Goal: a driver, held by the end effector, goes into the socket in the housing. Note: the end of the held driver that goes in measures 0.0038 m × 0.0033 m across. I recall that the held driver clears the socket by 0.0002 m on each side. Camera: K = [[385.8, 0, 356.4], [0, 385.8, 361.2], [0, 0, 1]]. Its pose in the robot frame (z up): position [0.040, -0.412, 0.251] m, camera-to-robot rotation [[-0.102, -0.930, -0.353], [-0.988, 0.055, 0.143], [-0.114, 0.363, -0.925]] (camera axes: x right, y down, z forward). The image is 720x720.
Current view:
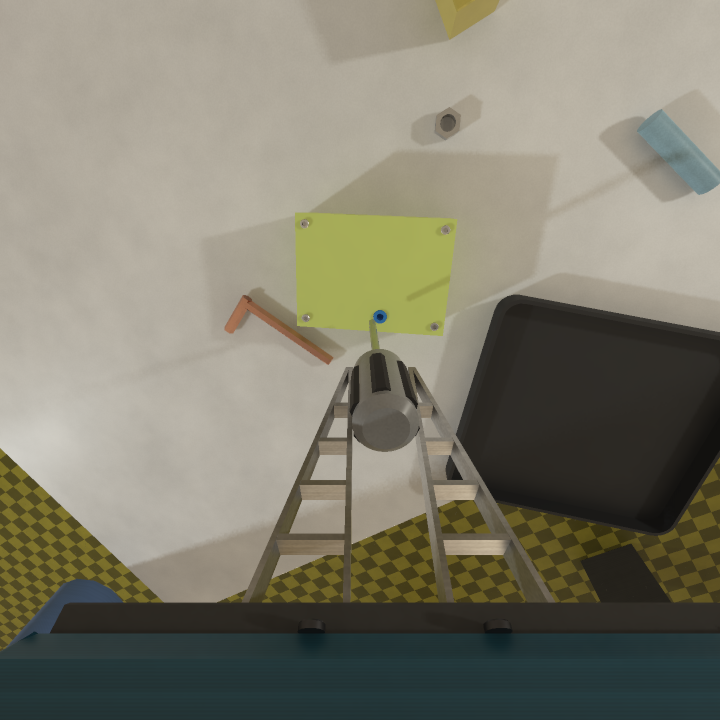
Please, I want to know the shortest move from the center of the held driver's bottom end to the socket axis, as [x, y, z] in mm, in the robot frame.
[-0.2, -3.8, 0.0]
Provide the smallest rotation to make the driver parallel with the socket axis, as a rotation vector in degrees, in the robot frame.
[-6, 1, 0]
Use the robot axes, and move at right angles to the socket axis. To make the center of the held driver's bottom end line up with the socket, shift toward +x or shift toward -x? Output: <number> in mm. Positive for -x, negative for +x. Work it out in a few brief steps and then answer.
Move to the right ≈ 3.6 mm, along [-0.33, -0.95, 0.00]
Move further from the camera ≈ -1.0 mm, along [-0.95, 0.33, 0.00]
x: 3.6 × -0.33 + -1.0 × -0.95 = -0.2 mm
=> +0.2
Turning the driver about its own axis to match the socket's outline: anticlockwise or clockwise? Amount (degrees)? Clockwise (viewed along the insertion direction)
Unclear from this view: probably between 17 degrees clockwise and 20 degrees anticlockwise. A closer look or another angle would help.
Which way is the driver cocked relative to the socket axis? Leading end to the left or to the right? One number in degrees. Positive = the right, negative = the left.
-6
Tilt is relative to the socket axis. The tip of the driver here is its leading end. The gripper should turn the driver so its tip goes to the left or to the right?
So the tip goes to the right.
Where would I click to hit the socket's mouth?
(379, 317)
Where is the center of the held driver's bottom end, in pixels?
(372, 322)
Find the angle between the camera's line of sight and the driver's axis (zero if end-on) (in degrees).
16
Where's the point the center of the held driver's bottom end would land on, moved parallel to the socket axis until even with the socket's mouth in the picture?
(373, 317)
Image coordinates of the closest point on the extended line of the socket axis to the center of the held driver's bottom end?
(378, 321)
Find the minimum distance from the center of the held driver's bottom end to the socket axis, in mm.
3.8
